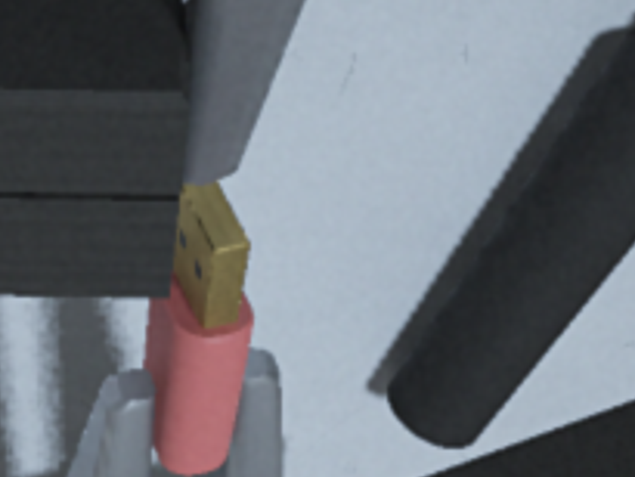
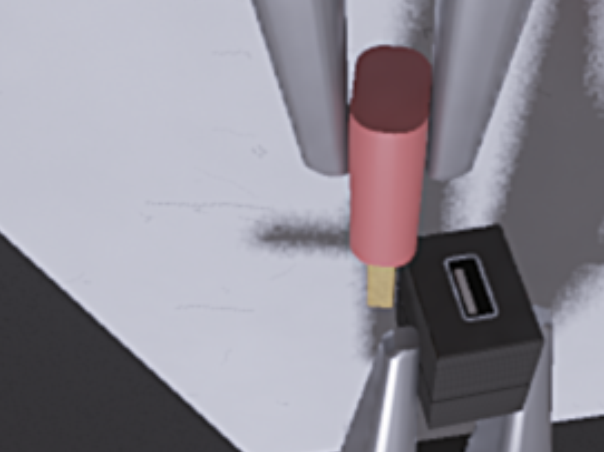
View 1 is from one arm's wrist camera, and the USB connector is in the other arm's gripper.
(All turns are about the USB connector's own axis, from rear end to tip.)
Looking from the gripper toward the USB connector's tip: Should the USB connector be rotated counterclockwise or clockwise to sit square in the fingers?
counterclockwise
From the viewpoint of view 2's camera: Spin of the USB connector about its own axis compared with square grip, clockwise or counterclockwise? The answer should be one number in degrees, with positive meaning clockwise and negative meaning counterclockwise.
3
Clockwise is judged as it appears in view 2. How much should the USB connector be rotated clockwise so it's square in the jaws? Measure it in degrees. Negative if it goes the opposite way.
-3
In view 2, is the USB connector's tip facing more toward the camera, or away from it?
away
